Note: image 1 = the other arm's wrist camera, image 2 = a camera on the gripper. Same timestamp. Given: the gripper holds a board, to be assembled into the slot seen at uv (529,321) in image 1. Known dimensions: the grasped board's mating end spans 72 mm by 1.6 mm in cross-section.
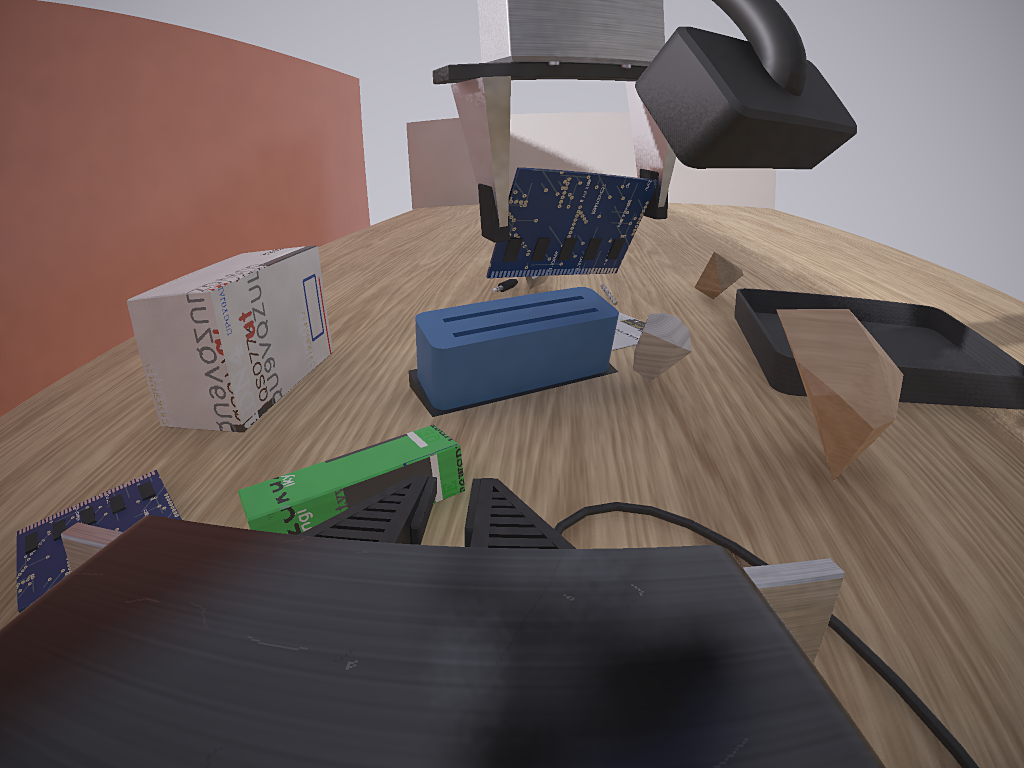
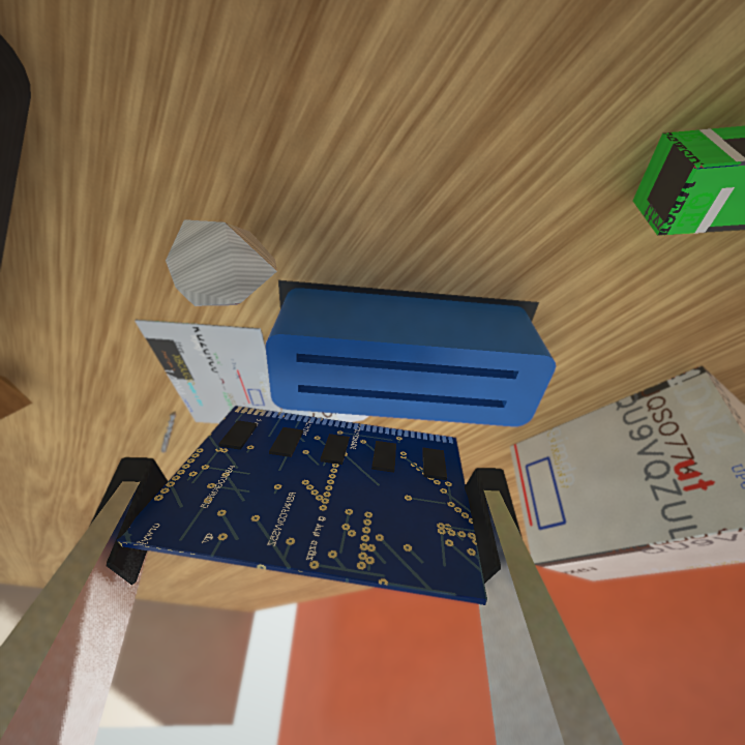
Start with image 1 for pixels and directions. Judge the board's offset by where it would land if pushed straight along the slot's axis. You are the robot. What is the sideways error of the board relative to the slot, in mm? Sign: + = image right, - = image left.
+9.7 mm

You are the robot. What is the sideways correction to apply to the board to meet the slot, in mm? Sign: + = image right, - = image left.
-9.7 mm

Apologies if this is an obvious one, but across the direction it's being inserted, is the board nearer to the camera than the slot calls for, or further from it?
further

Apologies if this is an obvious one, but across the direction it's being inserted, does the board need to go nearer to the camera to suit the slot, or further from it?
nearer

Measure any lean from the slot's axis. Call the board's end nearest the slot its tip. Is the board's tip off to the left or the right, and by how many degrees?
The left, 12°

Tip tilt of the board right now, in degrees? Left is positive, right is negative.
+12°

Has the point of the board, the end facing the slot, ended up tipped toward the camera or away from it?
Away from it
